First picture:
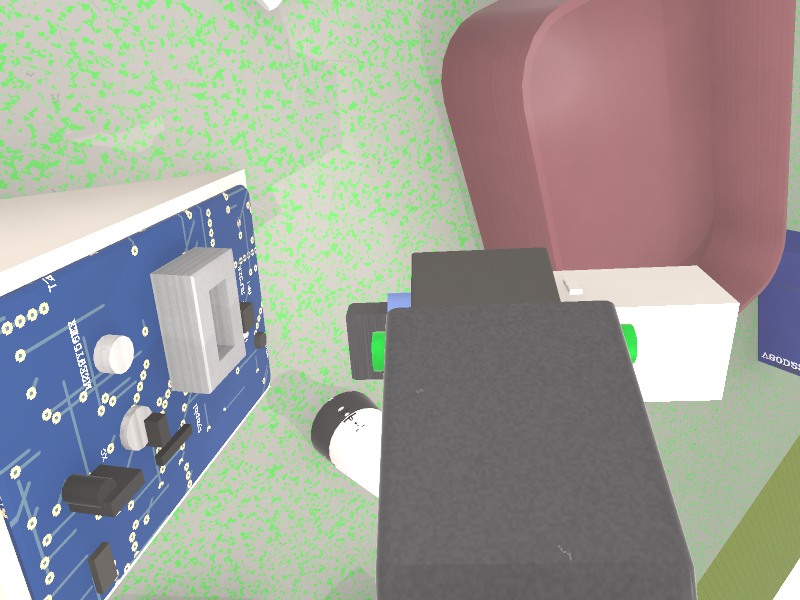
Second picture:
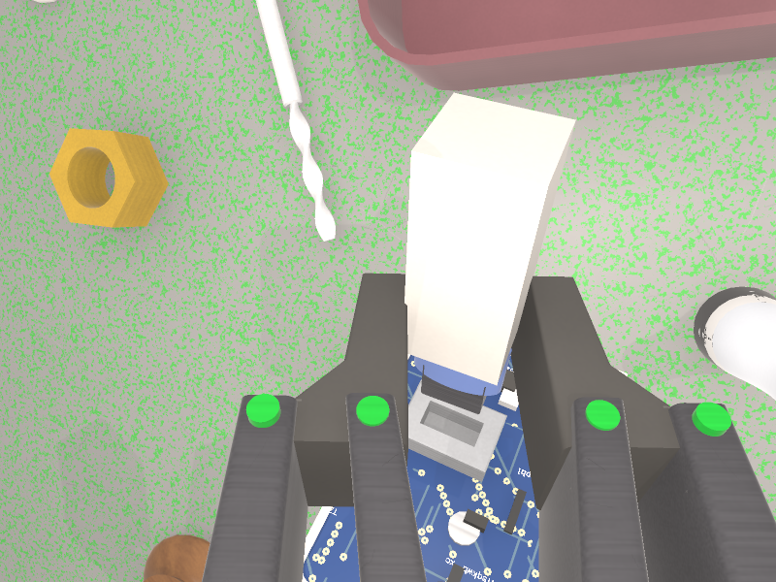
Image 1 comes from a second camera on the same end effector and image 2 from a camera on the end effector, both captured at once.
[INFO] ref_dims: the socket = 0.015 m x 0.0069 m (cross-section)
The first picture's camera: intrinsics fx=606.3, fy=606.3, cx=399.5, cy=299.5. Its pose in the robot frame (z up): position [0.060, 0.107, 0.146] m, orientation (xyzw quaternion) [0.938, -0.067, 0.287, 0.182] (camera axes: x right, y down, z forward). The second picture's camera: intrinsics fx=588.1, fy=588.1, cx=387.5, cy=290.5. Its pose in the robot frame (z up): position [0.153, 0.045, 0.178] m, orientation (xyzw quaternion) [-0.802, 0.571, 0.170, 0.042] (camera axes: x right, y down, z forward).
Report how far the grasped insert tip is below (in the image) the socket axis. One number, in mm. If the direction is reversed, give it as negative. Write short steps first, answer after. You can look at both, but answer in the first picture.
Leading end at [350, 341], socket at [222, 319]
Gap along the axis ≈ 27.5 mm
Pushed straight in, it lands at [211, 332]
Its miss has a component of 13.1 px toward the bottom of the picture
Scale that way ≈ 5.16 px/mm
Offset = 13.1 / 5.16 = 2.5 mm
So: 2.5
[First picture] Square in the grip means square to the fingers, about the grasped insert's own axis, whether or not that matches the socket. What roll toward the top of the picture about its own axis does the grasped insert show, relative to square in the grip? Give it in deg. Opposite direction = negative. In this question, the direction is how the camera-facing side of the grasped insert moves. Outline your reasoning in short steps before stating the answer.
Across its leading end, its midline runs from [347, 310] to [353, 371]
Square in the fingers, that would run from [345, 319] to [354, 362]
So it's rolled about 23° toward the top of the picture
So: 23
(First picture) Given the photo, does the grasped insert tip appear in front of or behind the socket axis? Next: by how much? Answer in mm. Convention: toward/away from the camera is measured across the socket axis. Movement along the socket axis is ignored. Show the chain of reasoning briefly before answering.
The first picture: leading end at [350, 341], socket at [222, 319]
The second picture: leading end at [453, 395], socket at [451, 423]
Let g be the gap along the axis, d the offset away from the first picture's camera, and s the offset downward in the first picture
s ≈ 2.5 mm
In the first picture it looks 22.6 mm out along the axis: 0.89 g + 0.45 d - 0.01 s = 22.6
In the second picture it looks -0.7 mm across the axis (right is positive): 0.64 d + 0.77 s = -0.7
Solving: g = 27.5 mm, d = -4.1 mm
So: 4.1 mm in front
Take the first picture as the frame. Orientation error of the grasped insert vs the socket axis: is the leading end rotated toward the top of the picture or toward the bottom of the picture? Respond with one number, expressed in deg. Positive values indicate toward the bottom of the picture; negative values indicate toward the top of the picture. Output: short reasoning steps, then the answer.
Leading end at [350, 341]
50 mm back along its center line: [630, 332]
If it were straight, that would be at [639, 362]
The difference has a component of 29.0 px toward the top of the picture
At about 5.82 px/mm, that's 29.0 / 5.82 = 5.0 mm
Its tail end leans asin(5.0 / 50) = 6° that way, so its leading end points toward the bottom of the picture
So: 6
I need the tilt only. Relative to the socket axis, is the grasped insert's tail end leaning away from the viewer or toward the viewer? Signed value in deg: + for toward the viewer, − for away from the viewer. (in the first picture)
-7
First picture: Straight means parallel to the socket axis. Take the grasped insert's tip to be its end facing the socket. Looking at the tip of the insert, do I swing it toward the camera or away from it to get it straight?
Away
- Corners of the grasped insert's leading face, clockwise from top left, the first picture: [348, 305], [354, 364], [352, 378], [345, 316]
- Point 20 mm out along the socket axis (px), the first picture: [319, 326]
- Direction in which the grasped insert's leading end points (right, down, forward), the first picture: [-1.00, 0.04, 0.06]
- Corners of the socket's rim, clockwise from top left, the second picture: [430, 400], [484, 423], [474, 447], [419, 422]
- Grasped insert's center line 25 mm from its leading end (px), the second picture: [466, 319]
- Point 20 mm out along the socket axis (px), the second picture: [457, 390]
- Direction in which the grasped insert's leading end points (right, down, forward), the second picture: [-0.01, 0.68, 0.73]
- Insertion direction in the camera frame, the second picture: [0.03, 0.56, 0.83]
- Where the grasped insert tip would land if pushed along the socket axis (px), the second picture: [446, 440]
